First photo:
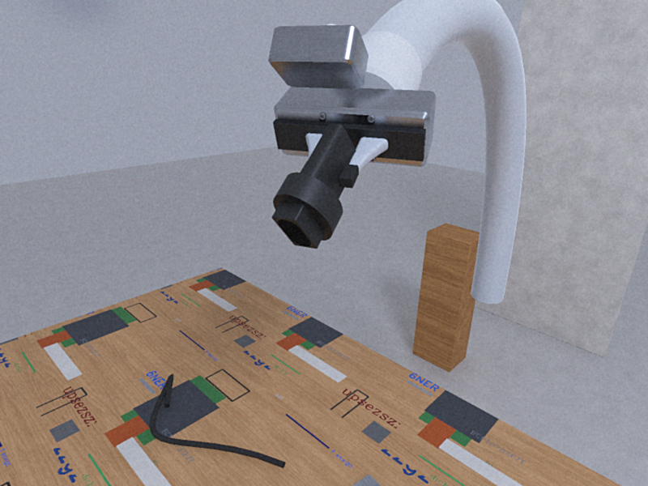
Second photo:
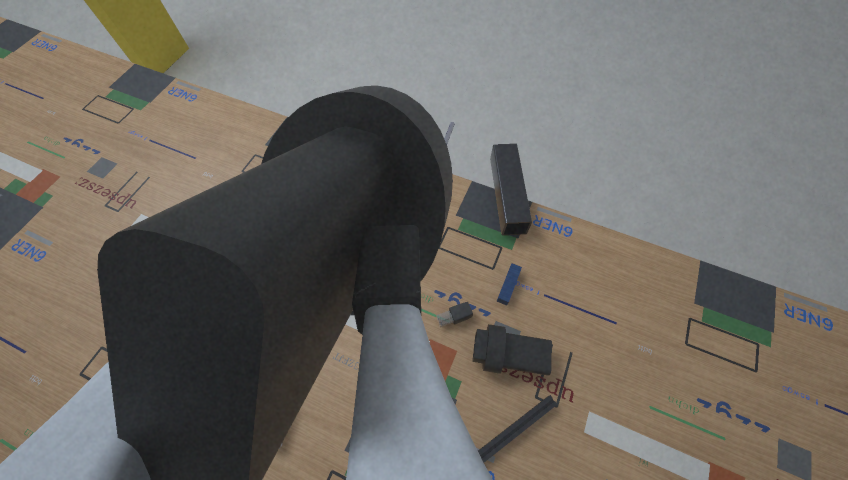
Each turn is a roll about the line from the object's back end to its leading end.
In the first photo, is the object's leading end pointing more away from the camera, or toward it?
toward
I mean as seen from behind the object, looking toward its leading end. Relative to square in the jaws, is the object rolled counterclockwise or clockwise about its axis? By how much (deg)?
clockwise, 16 deg
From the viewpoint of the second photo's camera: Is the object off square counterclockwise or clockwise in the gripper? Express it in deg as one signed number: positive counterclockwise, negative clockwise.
-16
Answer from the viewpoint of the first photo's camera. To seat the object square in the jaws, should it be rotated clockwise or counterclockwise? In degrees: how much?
clockwise, 16 deg
